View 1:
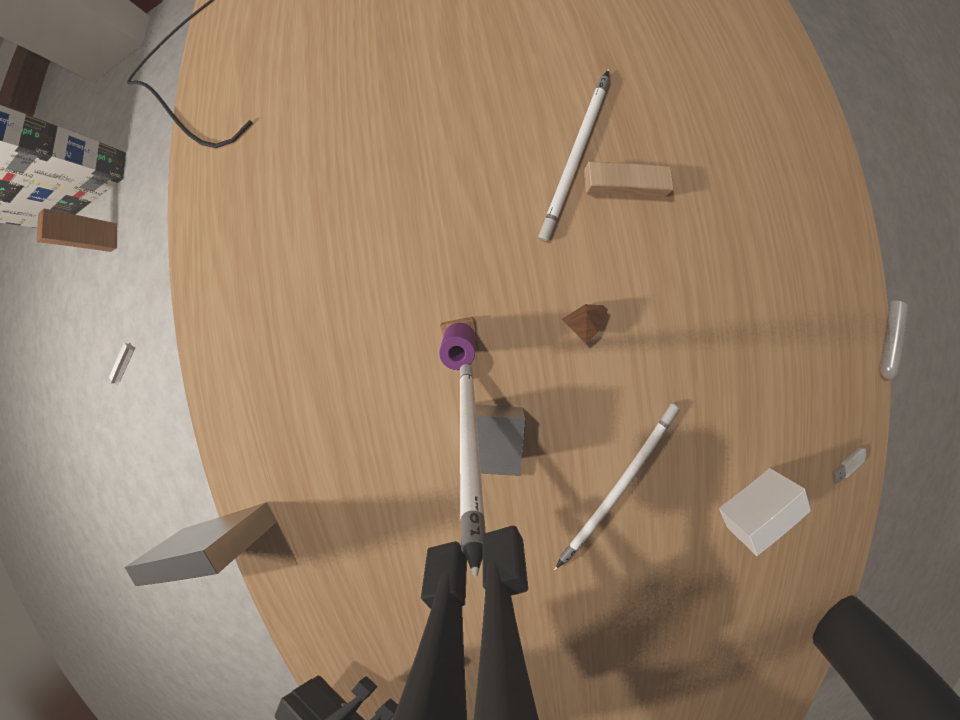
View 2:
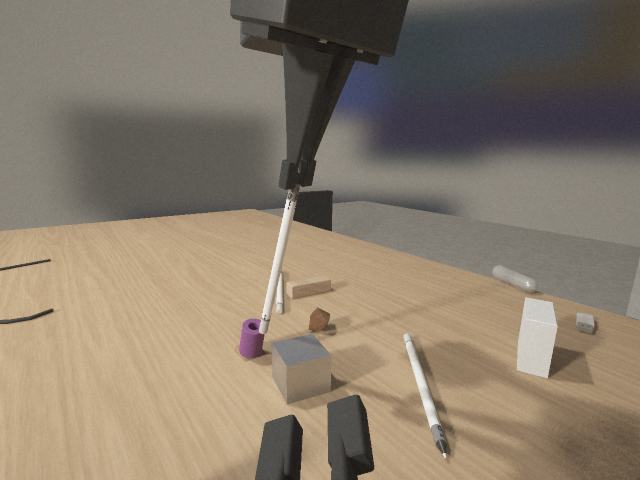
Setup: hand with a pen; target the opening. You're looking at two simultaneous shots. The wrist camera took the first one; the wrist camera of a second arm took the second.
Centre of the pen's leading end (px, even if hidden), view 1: (466, 369)
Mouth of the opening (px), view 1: (457, 353)
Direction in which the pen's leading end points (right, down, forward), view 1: [-0.05, -0.35, 0.93]
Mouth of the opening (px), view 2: (254, 325)
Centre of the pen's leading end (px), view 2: (263, 332)
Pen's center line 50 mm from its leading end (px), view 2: (273, 284)
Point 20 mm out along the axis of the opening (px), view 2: (256, 307)
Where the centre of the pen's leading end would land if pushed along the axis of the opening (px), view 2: (263, 332)
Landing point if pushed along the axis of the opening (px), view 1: (466, 369)
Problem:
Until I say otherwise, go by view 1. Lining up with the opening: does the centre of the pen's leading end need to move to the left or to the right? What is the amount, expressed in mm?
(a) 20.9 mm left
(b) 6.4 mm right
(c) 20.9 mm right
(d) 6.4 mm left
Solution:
d
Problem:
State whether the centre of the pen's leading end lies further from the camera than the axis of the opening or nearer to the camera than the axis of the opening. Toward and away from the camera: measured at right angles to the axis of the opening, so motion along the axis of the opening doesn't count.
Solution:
Further
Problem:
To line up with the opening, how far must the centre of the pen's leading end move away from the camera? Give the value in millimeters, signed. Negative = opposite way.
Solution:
-8.7
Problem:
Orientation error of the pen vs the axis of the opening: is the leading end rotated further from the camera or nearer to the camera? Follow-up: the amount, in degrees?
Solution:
Further, 1°
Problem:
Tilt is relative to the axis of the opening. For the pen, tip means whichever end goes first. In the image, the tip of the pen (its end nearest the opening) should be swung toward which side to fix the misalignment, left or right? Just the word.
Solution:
right
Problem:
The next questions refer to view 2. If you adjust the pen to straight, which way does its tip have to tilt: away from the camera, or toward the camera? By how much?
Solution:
Away from the camera, 2 degrees
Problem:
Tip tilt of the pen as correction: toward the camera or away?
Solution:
As correction, the tip should be tilted 2° away from the camera.
